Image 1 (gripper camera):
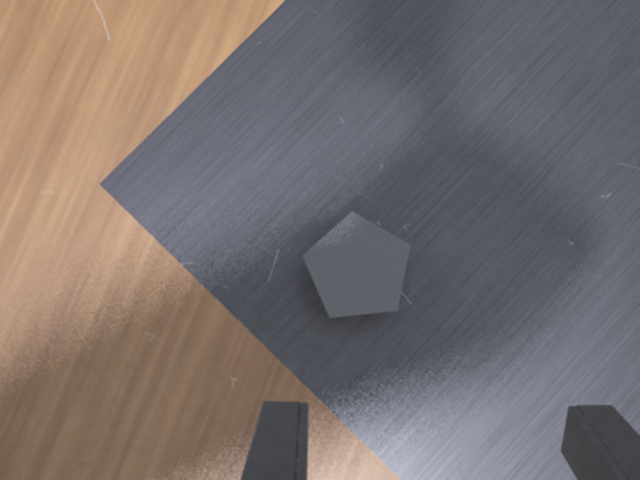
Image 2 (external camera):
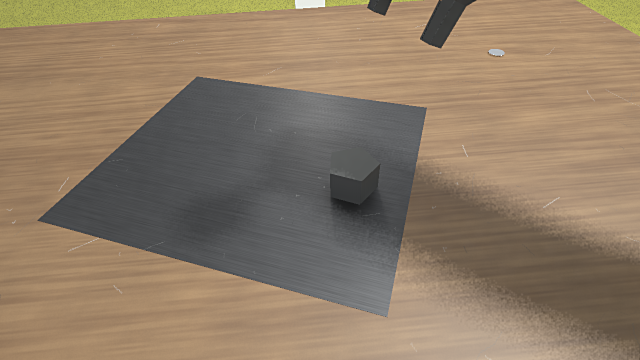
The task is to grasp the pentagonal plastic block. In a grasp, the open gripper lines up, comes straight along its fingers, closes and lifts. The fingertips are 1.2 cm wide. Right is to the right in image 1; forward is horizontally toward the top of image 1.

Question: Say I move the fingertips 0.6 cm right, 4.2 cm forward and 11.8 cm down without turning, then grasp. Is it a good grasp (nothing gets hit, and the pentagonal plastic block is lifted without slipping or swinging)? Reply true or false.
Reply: false
